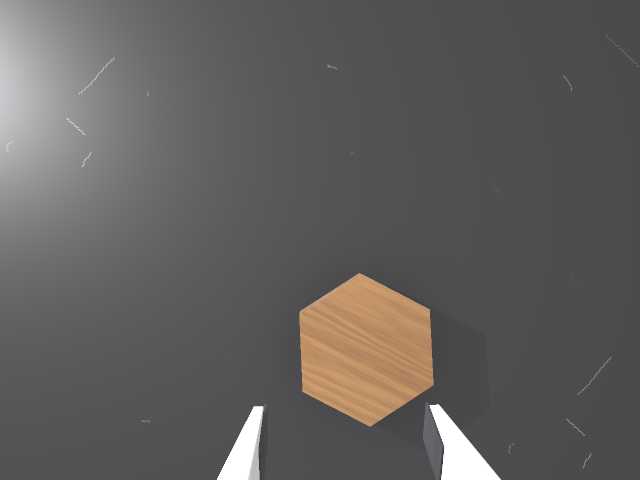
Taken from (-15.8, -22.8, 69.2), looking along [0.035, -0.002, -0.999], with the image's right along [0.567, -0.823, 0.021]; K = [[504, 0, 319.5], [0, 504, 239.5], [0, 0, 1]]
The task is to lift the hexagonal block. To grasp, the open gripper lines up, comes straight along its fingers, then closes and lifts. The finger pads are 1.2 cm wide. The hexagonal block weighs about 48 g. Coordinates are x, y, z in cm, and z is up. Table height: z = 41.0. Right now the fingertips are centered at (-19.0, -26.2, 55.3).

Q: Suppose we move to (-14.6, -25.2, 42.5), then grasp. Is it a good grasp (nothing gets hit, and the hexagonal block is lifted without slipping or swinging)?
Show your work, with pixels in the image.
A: Open fingertips: (319, 260) and (400, 260)
Their height above the table: 1.5 cm
Way in: clear.
The fingers overlap it by 0.8 cm from their tips.
They meet a corner or a slope.
That's too steep for friction to hold.
Answer: No.
